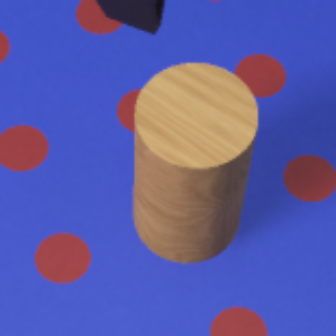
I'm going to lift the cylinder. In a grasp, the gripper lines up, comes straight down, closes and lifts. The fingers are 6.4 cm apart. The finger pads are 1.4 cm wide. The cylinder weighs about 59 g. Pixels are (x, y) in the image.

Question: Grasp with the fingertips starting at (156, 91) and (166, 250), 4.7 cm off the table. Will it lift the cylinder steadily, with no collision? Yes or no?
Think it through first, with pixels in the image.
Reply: Way in: clear.
The fingers overlap it by 2.6 cm from their tips.
Width at the pads: 4.0 cm
Once gripped, the pads press on it about 5° from head-on.
Weight: about 59 g
Center of mass: (191, 168), 1.2 cm horizontally from the middle of where it's gripped
The pads can hold that.
Answer: Yes
